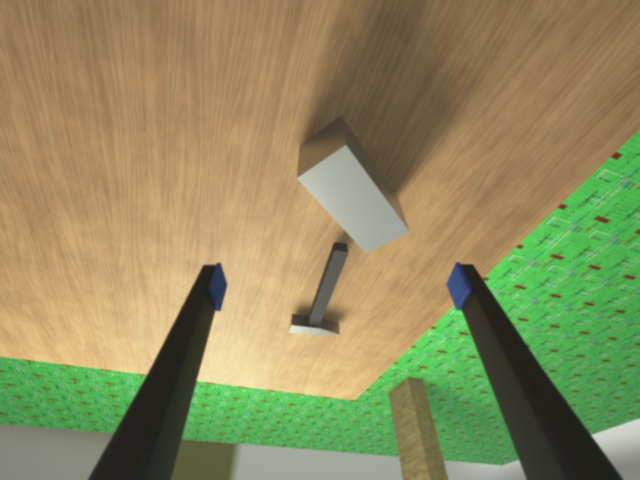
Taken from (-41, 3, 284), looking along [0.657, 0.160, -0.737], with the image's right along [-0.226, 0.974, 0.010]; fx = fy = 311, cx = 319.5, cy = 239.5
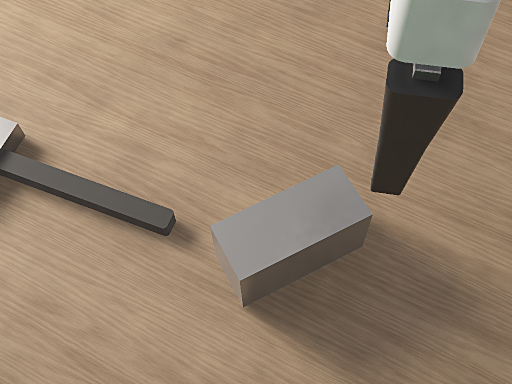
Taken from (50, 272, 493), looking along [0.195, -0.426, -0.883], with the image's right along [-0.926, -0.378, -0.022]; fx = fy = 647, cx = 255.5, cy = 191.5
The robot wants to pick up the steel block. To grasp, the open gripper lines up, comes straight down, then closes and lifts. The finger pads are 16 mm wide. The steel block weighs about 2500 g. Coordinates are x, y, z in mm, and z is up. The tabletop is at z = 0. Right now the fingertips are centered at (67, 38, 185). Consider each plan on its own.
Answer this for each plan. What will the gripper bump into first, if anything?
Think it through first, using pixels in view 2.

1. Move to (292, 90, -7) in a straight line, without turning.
Path of the gripper's tip: (393, 100) to (91, 199)
Height above the table: 185 mm to -7 mm
After 290 mm, a finger hits the table at (69, 255).
Answer: The table

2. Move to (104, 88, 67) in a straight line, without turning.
Path of the gripper's tip: (393, 100) to (296, 234)
Height above the table: 185 mm to 67 mm
Nothing is in the way.
Answer: Nothing

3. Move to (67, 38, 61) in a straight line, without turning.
Path of the gripper's tip: (393, 100) to (365, 198)
Height above the table: 185 mm to 61 mm
Nothing is in the way.
Answer: Nothing

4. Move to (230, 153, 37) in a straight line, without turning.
Path of the gripper's tip: (393, 100) to (108, 268)
Height above the table: 185 mm to 37 mm
Nothing is in the way.
Answer: Nothing
